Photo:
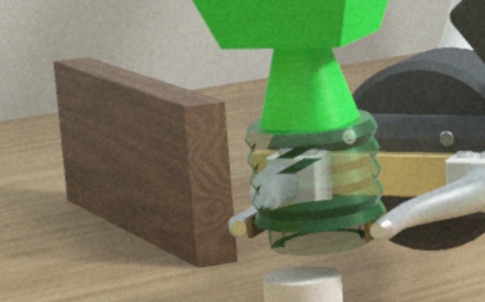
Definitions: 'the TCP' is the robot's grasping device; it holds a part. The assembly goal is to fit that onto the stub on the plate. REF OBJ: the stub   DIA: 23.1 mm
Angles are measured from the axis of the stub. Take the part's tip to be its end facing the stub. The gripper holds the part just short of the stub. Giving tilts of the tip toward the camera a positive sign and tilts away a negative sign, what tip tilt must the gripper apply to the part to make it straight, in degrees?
+2°
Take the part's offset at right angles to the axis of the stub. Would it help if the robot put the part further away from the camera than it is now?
No
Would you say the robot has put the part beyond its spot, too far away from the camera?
Yes
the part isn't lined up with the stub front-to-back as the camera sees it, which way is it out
back, away from the camera
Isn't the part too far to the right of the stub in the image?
Yes
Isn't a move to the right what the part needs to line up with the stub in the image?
No
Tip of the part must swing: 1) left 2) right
1
